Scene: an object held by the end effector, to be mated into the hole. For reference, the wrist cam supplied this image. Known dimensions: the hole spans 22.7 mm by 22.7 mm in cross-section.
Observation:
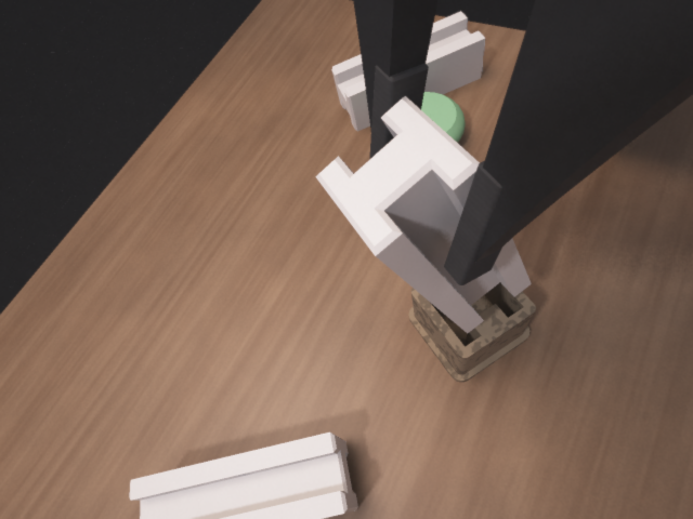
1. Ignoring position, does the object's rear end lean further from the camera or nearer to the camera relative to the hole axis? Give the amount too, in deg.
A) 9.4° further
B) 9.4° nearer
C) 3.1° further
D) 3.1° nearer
B

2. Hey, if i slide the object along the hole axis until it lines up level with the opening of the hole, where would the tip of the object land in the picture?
[471, 299]

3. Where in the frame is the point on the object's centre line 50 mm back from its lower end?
[421, 211]

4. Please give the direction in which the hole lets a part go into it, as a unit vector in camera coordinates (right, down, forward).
[0.18, 0.44, 0.88]

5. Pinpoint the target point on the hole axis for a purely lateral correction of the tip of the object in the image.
[474, 281]

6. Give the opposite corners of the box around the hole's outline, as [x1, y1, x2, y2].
[425, 258, 518, 343]

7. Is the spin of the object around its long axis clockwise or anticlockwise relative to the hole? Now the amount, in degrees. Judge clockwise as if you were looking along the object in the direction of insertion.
Clockwise, 0.5°

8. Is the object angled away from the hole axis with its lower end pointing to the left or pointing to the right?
Right

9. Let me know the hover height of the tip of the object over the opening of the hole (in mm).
14 mm

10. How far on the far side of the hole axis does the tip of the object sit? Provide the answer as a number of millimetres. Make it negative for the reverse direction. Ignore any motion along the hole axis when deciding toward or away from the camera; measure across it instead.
0

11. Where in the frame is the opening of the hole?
[471, 299]

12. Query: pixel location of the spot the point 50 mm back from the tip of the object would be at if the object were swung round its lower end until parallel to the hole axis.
[492, 180]

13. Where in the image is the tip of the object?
[474, 281]

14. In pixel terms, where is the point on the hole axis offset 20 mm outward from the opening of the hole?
[475, 273]
